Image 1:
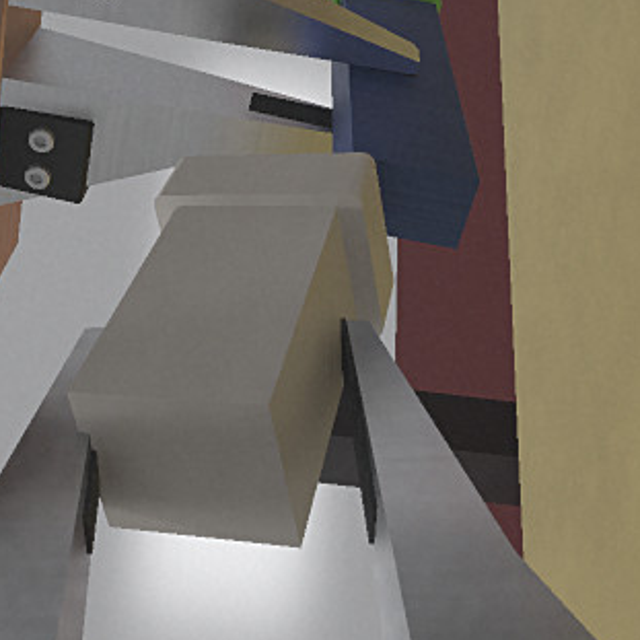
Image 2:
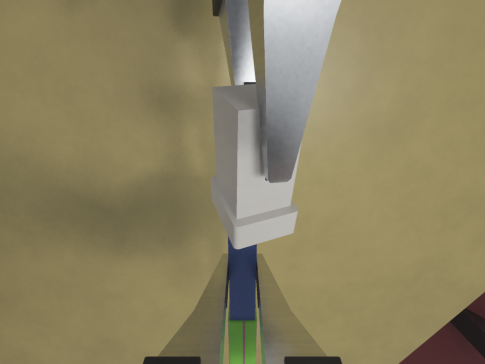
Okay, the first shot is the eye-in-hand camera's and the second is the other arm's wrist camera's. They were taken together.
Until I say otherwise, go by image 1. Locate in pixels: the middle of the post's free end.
(406, 203)
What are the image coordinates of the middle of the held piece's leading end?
(286, 221)
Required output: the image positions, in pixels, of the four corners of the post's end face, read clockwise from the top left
(353, 155), (480, 179), (456, 249), (333, 225)
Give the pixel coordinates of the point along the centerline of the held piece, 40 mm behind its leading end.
(199, 431)
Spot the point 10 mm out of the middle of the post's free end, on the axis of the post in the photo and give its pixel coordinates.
(411, 245)
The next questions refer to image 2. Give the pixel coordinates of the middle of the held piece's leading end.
(249, 214)
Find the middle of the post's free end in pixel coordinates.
(242, 206)
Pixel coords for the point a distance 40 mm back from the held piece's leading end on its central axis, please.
(255, 113)
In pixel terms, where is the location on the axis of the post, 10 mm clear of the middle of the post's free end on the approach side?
(242, 186)
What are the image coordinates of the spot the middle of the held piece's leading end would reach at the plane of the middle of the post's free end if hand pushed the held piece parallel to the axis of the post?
(249, 227)
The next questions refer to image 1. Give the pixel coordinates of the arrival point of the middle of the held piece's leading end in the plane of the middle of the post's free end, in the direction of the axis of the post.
(287, 196)
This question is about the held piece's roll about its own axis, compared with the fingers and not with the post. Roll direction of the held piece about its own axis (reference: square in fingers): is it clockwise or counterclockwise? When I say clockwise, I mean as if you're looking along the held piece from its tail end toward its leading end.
counterclockwise
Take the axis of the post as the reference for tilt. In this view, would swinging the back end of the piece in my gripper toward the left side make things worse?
Yes
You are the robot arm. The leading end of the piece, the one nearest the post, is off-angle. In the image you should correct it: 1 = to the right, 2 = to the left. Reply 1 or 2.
2
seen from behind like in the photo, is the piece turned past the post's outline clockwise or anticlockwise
anticlockwise
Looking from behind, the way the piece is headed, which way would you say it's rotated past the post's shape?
Counterclockwise.
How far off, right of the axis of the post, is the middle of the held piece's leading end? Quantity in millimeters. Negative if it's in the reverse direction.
-17.8
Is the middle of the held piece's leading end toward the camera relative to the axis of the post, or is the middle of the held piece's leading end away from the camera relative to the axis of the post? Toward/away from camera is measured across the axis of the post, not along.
toward
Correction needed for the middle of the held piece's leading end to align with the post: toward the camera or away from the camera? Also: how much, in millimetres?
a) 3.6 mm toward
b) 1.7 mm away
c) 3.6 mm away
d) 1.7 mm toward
b
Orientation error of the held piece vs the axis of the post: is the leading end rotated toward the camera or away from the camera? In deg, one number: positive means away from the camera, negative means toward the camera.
2
